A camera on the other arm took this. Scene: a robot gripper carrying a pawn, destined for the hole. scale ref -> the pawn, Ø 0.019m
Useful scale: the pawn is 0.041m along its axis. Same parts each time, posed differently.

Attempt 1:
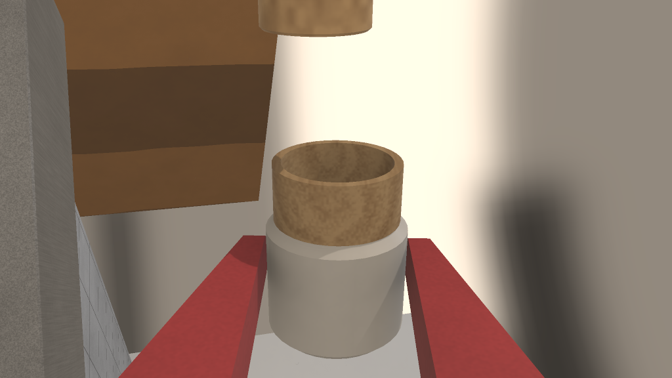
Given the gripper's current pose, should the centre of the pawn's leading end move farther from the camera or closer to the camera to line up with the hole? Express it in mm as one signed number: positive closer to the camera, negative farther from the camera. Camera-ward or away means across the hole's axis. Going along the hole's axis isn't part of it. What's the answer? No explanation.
-0.1
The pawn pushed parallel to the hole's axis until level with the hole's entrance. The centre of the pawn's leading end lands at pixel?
(315, 160)
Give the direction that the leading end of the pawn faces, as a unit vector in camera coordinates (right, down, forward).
[-0.01, 0.92, 0.39]

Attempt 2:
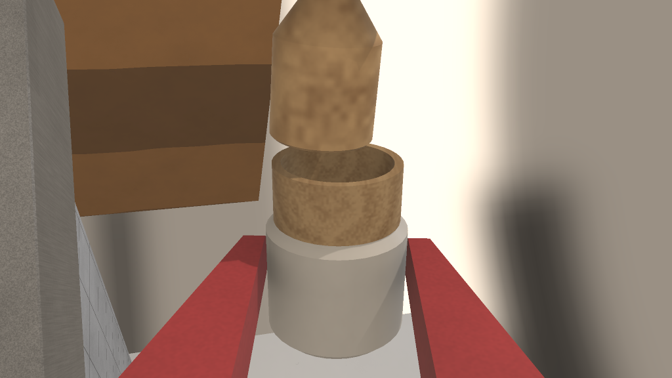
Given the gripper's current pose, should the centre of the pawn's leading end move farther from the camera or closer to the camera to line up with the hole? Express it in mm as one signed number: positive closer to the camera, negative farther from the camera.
2.1
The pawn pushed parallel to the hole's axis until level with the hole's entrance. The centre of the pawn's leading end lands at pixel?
(320, 156)
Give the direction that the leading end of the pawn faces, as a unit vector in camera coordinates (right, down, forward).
[-0.07, 0.92, 0.39]

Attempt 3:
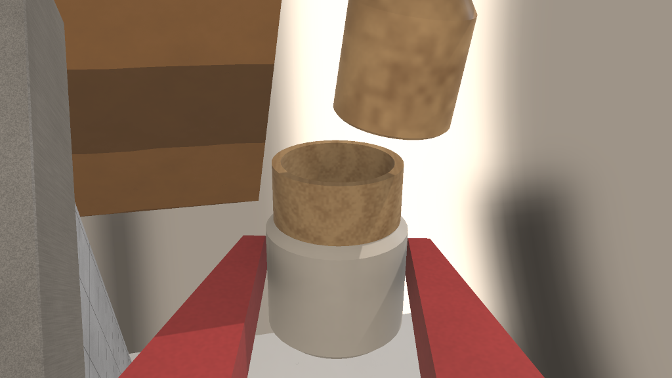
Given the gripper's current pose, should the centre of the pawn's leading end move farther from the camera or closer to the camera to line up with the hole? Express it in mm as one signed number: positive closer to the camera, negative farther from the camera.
-9.7
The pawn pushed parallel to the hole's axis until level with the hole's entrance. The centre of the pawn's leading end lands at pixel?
(387, 182)
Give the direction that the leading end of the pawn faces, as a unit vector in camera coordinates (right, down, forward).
[-0.13, 0.87, 0.47]

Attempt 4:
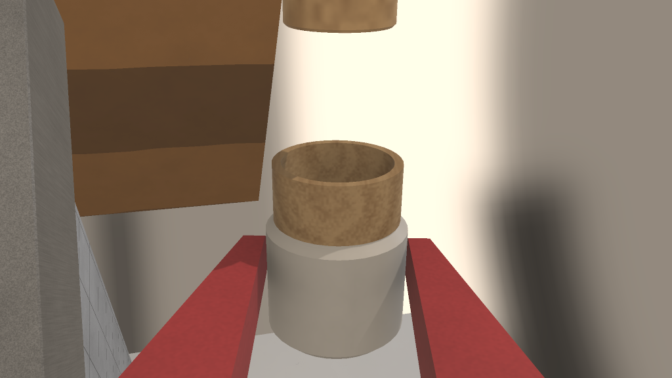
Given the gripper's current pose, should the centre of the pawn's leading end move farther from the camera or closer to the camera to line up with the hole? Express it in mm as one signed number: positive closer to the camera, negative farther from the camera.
0.0
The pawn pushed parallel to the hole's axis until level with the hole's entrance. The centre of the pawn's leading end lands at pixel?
(337, 160)
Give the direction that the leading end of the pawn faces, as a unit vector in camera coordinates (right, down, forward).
[-0.01, 0.92, 0.39]

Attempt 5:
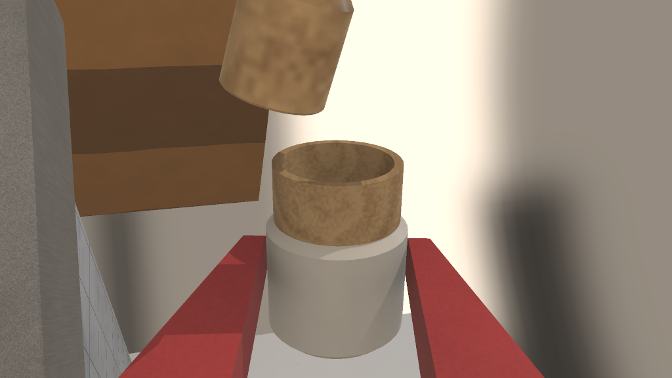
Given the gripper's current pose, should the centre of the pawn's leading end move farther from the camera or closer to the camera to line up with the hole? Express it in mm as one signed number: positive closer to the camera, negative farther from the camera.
0.6
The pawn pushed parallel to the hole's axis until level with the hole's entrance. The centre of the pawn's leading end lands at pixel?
(274, 160)
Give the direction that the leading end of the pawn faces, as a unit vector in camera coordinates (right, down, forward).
[-0.29, 0.87, 0.39]

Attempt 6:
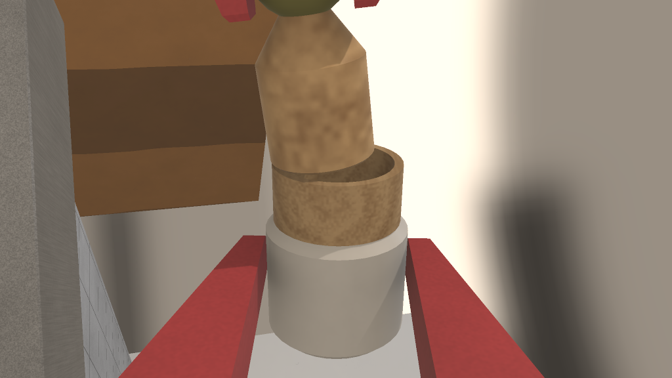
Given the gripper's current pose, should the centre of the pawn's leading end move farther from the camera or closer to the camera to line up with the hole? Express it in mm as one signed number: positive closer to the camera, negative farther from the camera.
-0.2
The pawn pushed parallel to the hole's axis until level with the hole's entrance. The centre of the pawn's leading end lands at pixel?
(322, 161)
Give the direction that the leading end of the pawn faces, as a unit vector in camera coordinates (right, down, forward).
[0.11, 0.90, 0.41]

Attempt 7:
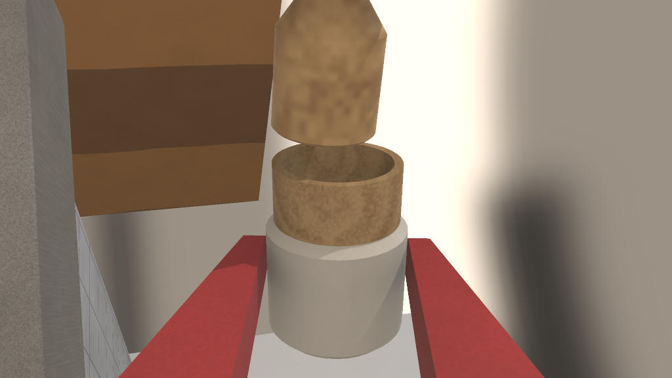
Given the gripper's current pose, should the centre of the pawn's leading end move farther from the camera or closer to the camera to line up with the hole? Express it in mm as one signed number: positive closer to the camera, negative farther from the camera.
1.2
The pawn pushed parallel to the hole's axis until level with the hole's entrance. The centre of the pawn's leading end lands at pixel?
(323, 158)
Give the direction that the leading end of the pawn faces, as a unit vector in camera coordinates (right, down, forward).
[-0.08, 0.90, 0.43]

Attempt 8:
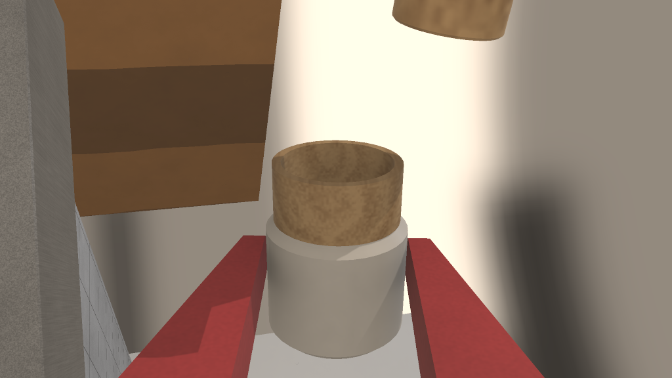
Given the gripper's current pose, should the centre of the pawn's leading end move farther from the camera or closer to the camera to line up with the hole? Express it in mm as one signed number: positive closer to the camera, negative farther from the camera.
2.2
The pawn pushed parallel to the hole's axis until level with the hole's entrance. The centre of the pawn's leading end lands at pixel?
(435, 161)
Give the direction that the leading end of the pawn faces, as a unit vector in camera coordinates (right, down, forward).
[-0.14, 0.88, 0.45]
